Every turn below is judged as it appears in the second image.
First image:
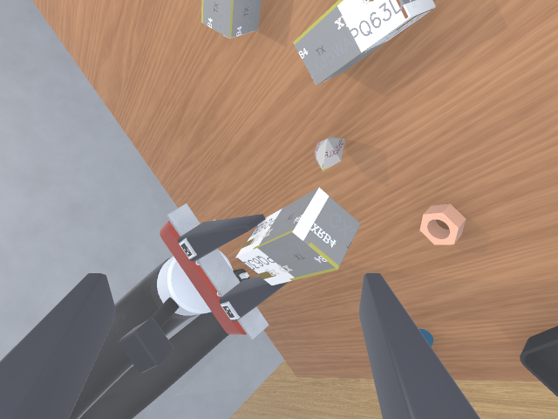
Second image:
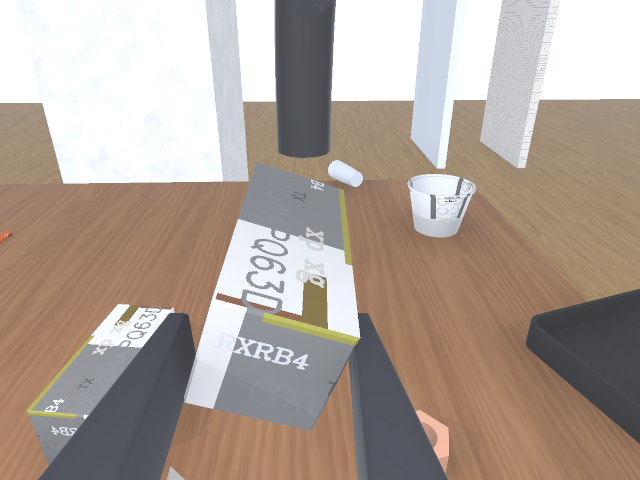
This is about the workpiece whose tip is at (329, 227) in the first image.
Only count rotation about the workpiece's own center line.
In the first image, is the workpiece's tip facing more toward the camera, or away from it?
Toward
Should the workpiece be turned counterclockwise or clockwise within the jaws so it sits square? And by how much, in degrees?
Counterclockwise, 19°
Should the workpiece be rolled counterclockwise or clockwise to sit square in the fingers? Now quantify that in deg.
Counterclockwise, 19°
